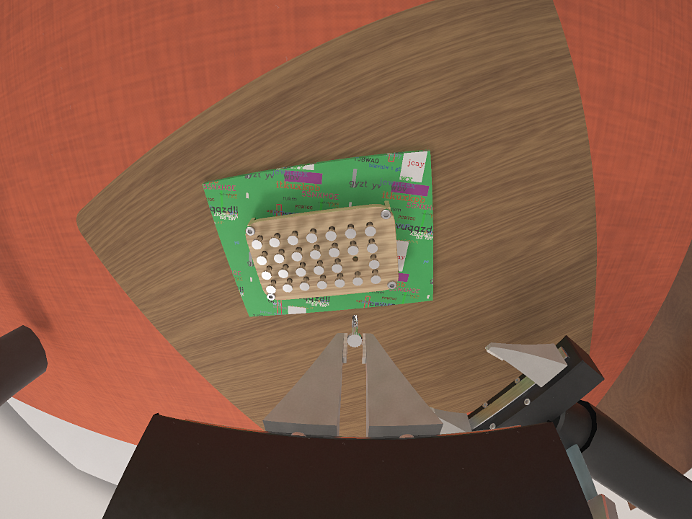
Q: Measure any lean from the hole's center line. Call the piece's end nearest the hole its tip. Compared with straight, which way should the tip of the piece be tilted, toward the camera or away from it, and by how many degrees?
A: Toward the camera, 16°

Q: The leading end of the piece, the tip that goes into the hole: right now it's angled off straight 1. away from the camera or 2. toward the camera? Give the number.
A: 1

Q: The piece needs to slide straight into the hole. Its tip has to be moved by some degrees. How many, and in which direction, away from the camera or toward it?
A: 16 degrees, toward the camera.
